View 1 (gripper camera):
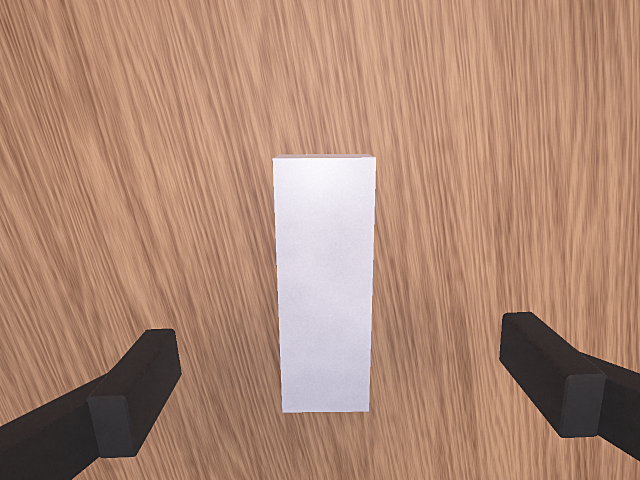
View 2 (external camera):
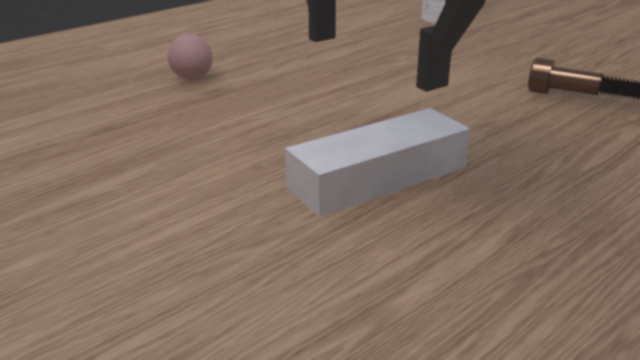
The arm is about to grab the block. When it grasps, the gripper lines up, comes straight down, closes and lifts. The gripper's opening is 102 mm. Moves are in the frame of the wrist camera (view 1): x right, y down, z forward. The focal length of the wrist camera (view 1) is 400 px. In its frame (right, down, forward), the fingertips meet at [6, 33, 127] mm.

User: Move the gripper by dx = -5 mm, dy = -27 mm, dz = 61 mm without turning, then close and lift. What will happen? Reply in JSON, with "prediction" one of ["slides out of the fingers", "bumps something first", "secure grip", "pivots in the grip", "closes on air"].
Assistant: {"prediction": "secure grip"}

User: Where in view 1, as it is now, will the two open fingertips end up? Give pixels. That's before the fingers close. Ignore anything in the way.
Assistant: [214, 259] and [431, 249]

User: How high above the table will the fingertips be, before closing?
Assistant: 19 mm
